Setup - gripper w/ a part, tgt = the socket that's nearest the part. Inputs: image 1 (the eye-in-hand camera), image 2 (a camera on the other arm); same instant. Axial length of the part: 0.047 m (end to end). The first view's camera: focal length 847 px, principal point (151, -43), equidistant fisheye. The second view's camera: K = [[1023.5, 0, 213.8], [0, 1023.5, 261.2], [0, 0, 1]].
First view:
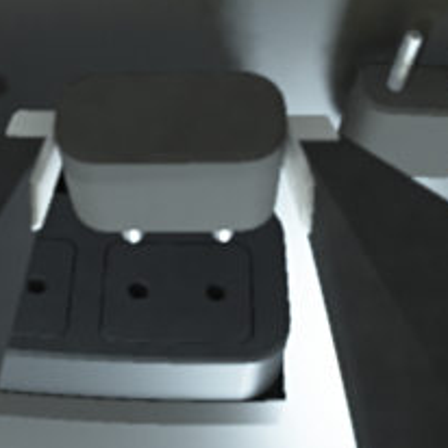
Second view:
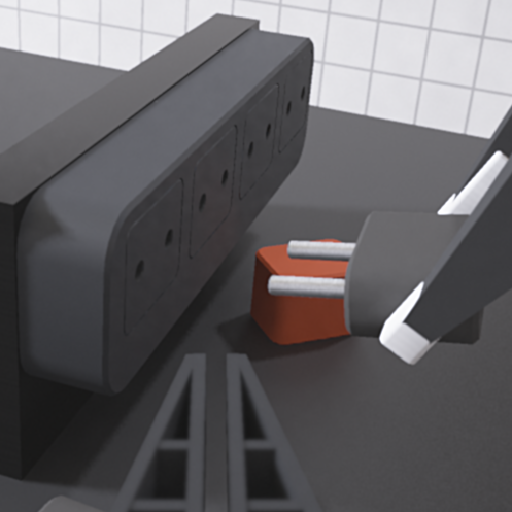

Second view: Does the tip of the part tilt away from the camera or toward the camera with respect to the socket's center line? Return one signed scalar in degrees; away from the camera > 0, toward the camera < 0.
2
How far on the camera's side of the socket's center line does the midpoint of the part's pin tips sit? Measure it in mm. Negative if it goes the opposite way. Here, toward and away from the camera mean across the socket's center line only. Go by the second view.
1.4
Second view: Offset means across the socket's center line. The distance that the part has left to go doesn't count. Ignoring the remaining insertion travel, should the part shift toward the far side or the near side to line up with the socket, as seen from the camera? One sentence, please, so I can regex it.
It should shift toward the far side.
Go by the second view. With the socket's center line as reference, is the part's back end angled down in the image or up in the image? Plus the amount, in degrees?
Up, 9 deg
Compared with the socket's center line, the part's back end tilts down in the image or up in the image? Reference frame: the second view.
Up
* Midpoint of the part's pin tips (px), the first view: (177, 232)
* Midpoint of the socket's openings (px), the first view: (177, 290)
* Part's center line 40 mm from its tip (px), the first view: (171, 135)
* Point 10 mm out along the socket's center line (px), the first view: (178, 270)
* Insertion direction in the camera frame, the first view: [0.00, 0.80, 0.60]
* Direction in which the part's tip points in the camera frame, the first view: [0.05, 0.69, 0.72]
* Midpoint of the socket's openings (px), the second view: (154, 254)
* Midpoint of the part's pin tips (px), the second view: (280, 266)
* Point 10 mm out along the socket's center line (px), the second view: (192, 263)
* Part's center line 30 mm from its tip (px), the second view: (407, 273)
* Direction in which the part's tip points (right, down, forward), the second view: [-0.95, -0.05, 0.30]
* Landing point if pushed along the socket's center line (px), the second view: (156, 239)
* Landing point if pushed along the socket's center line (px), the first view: (175, 304)
